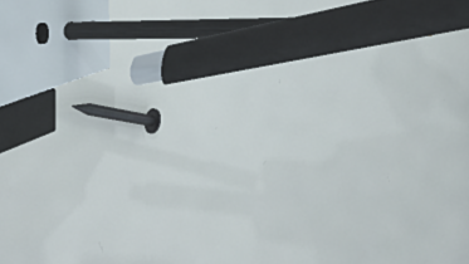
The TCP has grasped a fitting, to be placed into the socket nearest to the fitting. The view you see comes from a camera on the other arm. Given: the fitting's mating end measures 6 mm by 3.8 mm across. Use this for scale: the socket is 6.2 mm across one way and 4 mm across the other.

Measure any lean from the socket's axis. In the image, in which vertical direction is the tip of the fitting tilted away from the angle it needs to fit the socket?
Down
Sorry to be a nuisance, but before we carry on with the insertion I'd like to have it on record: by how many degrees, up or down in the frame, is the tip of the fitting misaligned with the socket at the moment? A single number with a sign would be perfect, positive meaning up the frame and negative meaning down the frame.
-11°
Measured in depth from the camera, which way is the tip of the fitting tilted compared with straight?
Away from the camera
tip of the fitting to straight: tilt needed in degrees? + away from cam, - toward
-12°
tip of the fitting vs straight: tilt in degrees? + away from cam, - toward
+12°
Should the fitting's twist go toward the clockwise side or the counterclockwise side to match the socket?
clockwise
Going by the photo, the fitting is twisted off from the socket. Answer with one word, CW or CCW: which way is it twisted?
CCW
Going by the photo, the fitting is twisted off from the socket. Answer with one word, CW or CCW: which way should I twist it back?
CW
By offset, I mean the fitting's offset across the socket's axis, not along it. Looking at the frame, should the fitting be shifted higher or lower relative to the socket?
Higher
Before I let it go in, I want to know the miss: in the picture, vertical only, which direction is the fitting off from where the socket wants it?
Down
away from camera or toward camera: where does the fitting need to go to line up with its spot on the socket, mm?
away from camera, 2.5 mm
